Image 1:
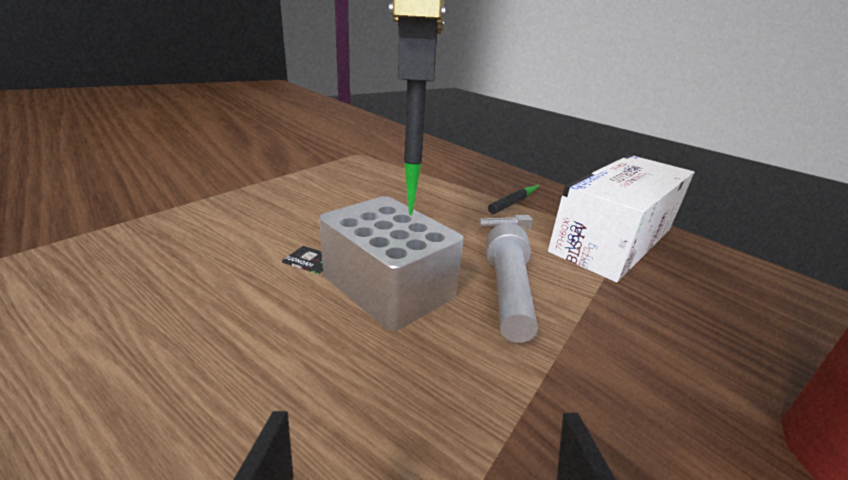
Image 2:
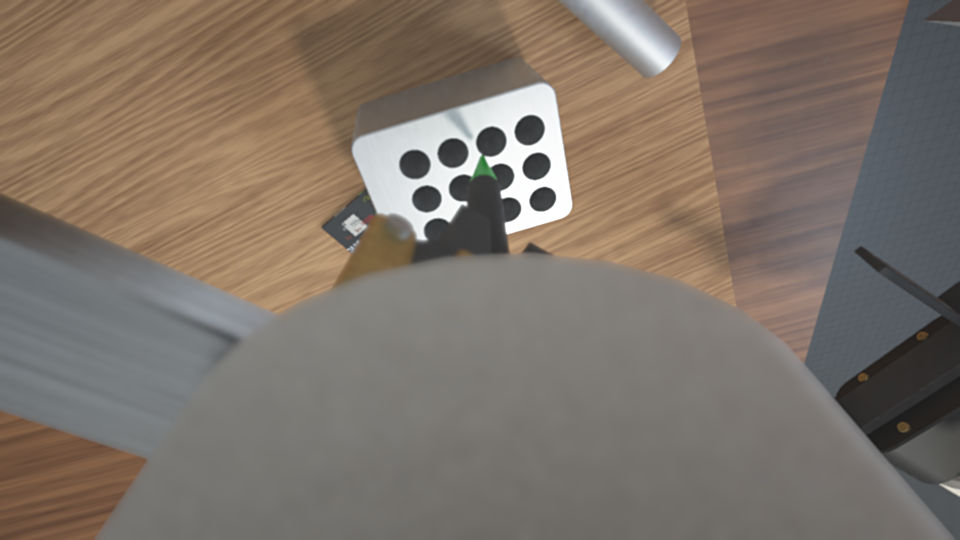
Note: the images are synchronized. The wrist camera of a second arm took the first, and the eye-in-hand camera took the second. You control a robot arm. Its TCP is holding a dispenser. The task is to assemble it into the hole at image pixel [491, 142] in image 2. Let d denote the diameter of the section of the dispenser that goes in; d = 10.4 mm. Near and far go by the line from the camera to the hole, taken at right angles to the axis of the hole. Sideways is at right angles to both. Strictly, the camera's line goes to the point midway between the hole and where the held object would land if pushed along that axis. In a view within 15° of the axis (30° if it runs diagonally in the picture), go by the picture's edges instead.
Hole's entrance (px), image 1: (418, 227)
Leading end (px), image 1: (410, 215)
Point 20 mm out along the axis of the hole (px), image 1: (420, 198)
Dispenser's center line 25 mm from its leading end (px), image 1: (412, 175)
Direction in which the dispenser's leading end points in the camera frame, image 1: [-0.06, 0.93, 0.35]
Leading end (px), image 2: (482, 157)
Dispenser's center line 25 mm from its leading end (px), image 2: (483, 181)
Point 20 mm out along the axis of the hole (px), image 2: (501, 161)
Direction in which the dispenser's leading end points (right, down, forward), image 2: [-0.01, -0.51, 0.86]
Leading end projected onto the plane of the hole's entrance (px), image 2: (479, 150)
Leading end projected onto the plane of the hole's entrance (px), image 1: (409, 225)
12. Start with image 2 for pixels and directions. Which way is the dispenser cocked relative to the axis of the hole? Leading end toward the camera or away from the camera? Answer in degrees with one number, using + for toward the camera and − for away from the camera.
-7
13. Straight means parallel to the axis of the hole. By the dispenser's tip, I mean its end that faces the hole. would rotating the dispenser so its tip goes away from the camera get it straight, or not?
no
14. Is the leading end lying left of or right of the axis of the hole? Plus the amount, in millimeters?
5.6 mm left
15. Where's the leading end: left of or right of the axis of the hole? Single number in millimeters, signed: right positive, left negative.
-5.6
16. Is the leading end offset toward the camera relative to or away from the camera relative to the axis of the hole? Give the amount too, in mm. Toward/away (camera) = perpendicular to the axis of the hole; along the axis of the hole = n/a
1.1 mm away
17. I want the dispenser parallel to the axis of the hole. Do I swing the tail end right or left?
Right
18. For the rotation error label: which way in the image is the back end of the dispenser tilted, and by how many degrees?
Left, 6°
